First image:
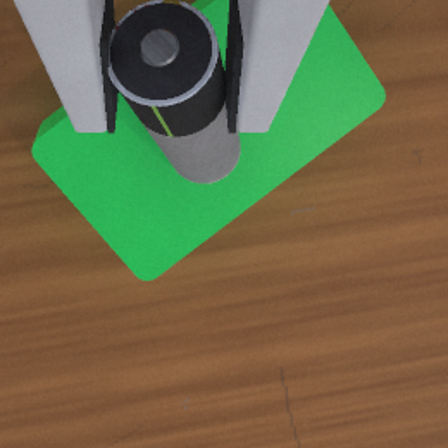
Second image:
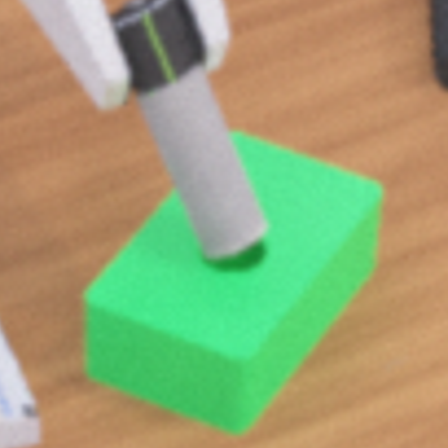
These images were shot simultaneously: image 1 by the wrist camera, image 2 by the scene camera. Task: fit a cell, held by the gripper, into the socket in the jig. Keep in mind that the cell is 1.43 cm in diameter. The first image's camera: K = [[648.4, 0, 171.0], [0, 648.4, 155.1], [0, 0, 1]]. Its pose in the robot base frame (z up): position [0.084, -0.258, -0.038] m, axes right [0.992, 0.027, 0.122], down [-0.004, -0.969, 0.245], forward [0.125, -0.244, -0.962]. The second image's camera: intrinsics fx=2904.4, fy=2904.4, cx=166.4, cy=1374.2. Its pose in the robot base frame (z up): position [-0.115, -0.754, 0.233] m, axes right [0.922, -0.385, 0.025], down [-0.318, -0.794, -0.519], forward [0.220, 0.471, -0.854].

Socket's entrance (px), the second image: [231, 250]

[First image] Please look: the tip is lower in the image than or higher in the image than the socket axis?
Lower
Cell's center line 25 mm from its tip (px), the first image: [187, 110]
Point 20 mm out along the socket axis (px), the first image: [222, 158]

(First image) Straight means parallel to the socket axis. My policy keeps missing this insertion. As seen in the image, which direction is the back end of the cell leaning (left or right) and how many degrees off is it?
Left, 15 degrees
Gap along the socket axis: 3.7 mm
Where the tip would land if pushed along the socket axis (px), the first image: [201, 144]
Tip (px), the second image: [236, 241]

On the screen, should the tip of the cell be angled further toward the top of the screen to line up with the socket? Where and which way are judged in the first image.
Yes
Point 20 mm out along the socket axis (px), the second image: [236, 166]
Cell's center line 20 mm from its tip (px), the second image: [197, 150]
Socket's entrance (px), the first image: [202, 133]
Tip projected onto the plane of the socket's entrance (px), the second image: [235, 256]
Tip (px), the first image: [204, 148]

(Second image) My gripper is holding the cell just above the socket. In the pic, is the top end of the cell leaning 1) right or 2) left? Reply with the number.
2

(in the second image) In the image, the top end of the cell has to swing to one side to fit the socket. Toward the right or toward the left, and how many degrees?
Toward the right, 26°
